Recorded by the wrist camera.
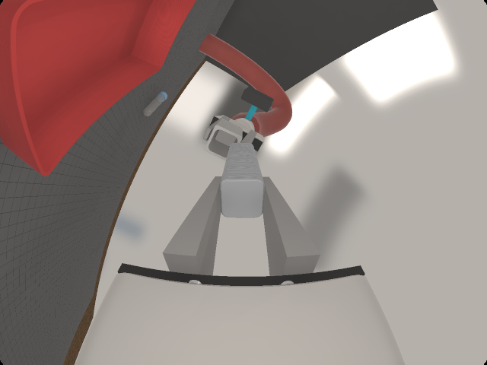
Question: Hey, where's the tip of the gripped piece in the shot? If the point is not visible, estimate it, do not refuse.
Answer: (241, 154)
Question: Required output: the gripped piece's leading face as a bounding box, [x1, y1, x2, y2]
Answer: [230, 143, 252, 164]
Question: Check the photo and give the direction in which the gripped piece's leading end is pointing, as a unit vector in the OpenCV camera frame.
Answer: [-0.01, -0.40, 0.92]
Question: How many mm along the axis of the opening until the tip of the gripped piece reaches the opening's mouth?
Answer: Can't tell exactly from this far: roughly 0 to 17 mm. A closer look would help.
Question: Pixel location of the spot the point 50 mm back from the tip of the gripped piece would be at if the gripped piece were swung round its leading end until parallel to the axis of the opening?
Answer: (241, 168)
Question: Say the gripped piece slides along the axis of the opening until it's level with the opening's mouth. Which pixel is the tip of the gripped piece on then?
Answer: (241, 153)
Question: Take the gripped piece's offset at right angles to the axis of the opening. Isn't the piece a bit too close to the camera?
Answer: No
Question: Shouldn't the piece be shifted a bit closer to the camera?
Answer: Yes
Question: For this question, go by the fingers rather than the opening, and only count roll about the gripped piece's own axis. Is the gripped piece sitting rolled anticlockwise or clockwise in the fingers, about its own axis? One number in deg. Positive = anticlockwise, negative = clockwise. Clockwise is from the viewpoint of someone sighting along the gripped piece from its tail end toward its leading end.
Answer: 0
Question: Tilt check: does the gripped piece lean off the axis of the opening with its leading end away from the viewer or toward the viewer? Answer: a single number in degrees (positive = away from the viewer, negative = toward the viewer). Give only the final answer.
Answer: 3
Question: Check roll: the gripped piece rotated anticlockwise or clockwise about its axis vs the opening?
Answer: Anticlockwise
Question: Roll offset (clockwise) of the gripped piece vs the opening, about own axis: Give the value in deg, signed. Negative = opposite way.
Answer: -27
